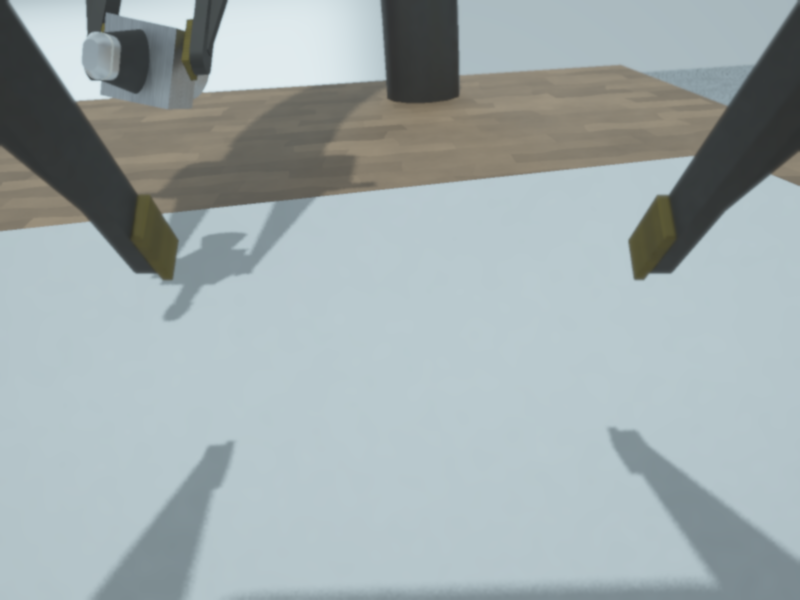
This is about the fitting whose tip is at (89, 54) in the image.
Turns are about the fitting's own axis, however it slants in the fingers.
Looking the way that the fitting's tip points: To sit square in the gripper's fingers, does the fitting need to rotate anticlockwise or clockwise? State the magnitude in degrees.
14° clockwise
